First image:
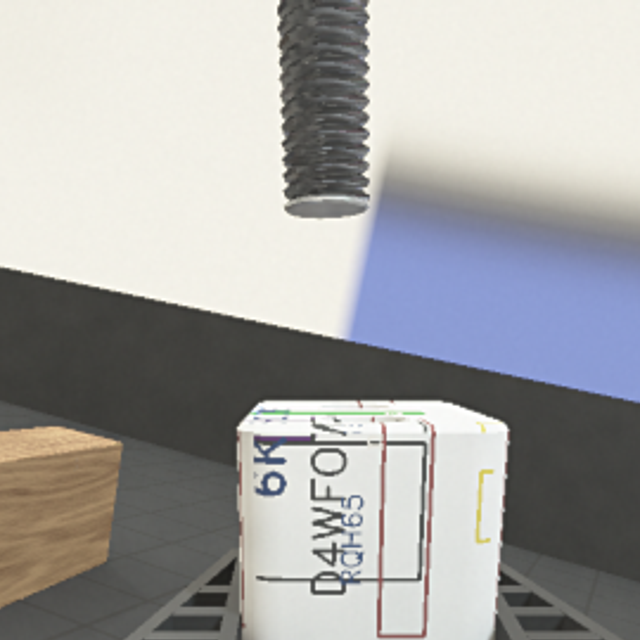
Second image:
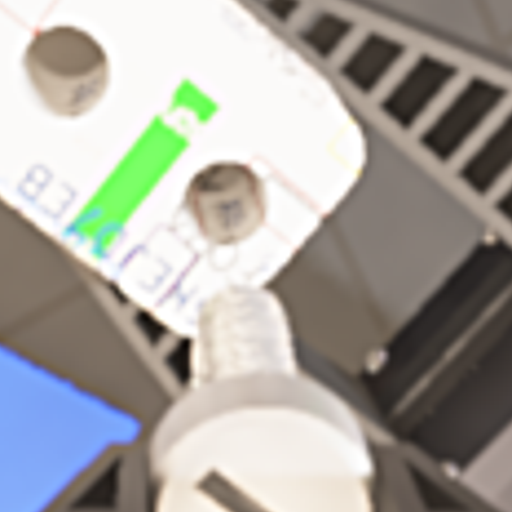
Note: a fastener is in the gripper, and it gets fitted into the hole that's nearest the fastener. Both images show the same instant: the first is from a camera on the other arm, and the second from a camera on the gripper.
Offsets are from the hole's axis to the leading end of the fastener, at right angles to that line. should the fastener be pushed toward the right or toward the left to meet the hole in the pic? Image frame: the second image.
toward the right
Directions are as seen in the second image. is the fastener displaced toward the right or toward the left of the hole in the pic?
toward the left
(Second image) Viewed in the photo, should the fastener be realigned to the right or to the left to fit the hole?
Right
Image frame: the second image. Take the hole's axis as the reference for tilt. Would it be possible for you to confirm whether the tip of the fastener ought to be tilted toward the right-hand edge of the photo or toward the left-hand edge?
It ought to be tilted toward the left-hand edge.
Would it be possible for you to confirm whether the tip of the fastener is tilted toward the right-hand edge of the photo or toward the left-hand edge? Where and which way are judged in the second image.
It is tilted toward the right-hand edge.
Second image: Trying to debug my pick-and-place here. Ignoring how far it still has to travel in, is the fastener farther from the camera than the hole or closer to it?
Farther
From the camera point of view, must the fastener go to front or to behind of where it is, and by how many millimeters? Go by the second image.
To front, 8.0 mm
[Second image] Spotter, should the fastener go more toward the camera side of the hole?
Yes
